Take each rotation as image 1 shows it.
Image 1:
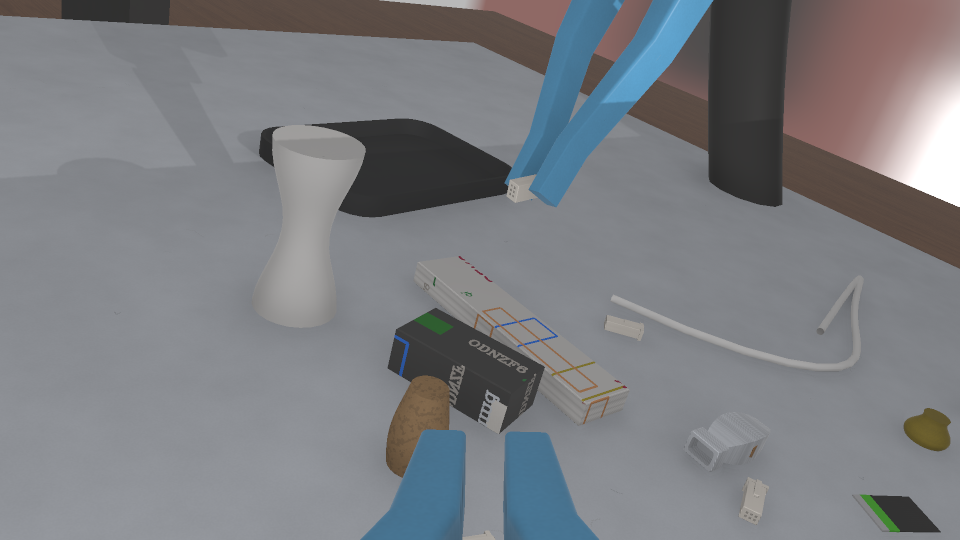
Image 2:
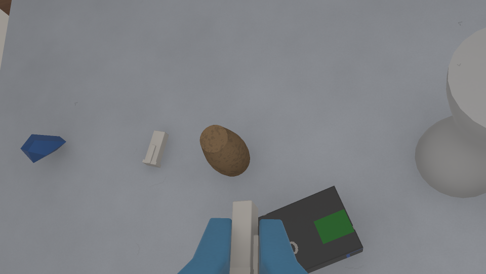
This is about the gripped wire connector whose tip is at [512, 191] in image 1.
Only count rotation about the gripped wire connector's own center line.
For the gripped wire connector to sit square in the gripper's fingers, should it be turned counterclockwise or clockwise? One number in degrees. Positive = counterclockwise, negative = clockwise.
17
